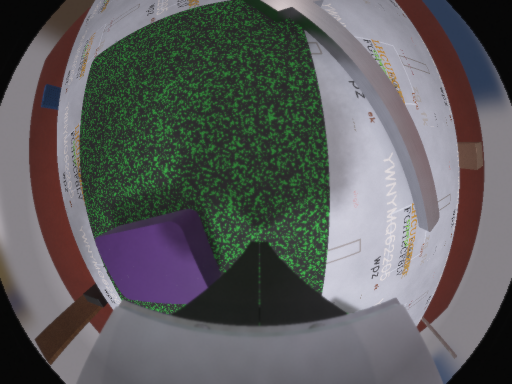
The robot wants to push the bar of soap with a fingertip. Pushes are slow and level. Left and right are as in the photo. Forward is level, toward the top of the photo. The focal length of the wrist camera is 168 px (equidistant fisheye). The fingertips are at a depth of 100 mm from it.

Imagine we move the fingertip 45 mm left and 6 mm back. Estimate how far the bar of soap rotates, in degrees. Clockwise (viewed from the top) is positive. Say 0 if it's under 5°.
0

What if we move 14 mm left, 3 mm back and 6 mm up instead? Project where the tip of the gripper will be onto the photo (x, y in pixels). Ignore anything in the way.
[235, 252]

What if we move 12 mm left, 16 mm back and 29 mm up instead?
[234, 293]

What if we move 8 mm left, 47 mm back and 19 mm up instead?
[246, 316]
